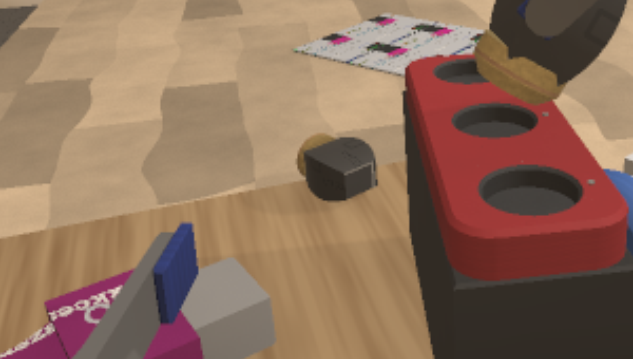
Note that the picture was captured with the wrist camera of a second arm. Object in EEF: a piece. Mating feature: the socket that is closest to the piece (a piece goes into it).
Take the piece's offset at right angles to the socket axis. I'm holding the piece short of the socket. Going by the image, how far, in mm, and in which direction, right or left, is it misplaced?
6 mm, left
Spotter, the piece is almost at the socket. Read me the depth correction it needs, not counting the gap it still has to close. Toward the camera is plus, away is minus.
-3 mm
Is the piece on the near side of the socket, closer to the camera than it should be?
Yes
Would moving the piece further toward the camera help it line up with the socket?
No
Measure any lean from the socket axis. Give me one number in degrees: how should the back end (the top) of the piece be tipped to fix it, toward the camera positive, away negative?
+13°
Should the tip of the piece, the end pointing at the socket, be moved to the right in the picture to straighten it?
Yes
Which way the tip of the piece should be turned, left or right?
It should be turned to the right.
